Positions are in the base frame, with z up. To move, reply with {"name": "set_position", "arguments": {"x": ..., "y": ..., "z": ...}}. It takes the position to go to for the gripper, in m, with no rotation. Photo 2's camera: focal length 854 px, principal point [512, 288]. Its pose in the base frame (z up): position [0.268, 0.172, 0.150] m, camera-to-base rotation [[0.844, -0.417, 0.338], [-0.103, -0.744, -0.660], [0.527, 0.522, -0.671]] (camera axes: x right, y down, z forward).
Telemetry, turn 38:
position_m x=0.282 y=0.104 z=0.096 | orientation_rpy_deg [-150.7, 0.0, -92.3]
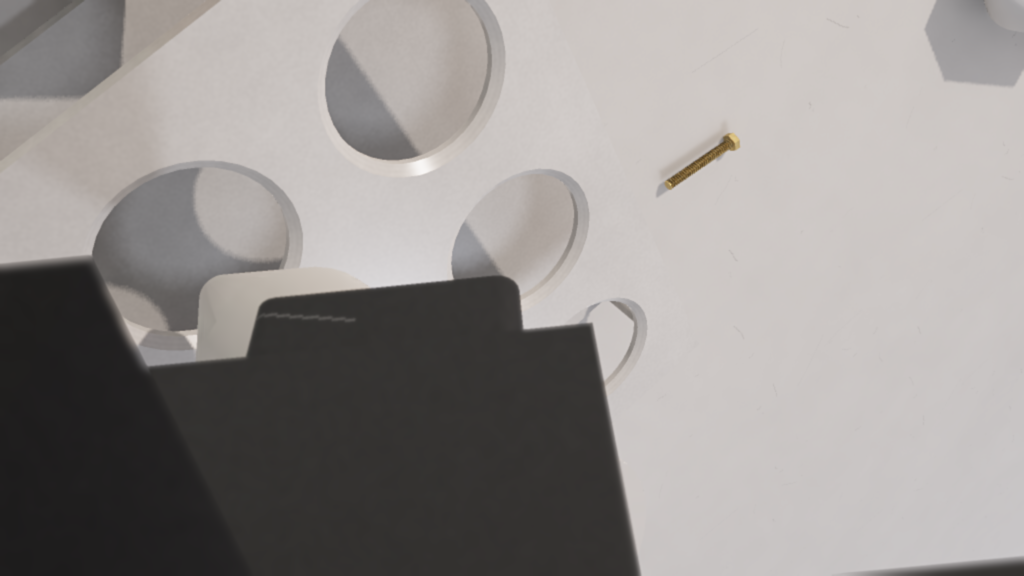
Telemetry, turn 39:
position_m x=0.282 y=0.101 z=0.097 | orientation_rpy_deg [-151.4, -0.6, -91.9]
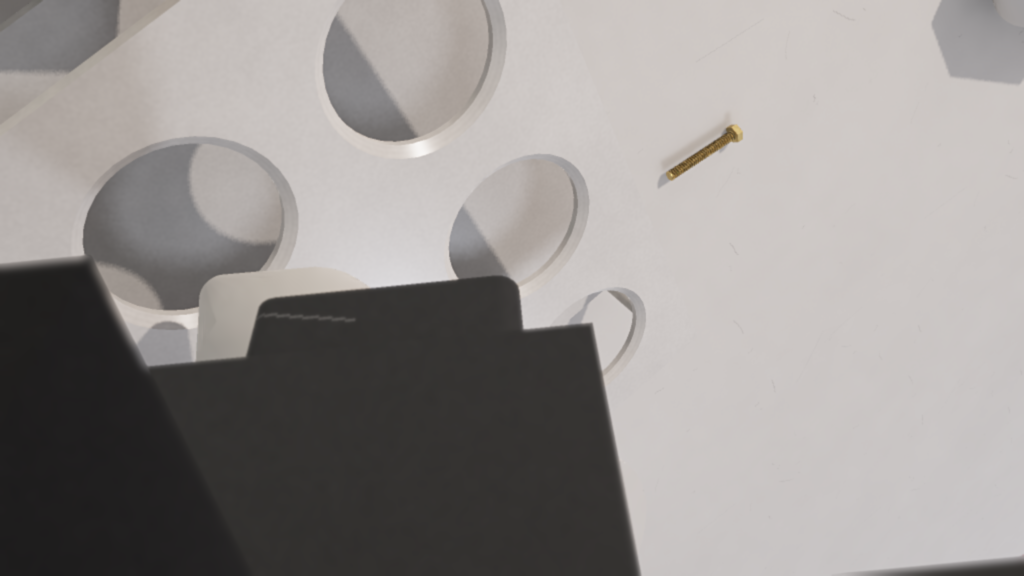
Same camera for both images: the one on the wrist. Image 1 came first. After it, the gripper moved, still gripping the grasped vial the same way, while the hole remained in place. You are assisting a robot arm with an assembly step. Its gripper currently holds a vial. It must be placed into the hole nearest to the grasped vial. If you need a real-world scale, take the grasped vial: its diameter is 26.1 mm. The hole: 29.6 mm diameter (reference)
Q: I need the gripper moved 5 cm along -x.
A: {"name": "set_position", "arguments": {"x": 0.232, "y": 0.101, "z": 0.097}}
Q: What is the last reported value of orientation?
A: [-151.4, -0.6, -91.9]
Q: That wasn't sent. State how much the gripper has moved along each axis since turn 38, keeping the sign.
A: x=0.000 y=-0.003 z=0.001
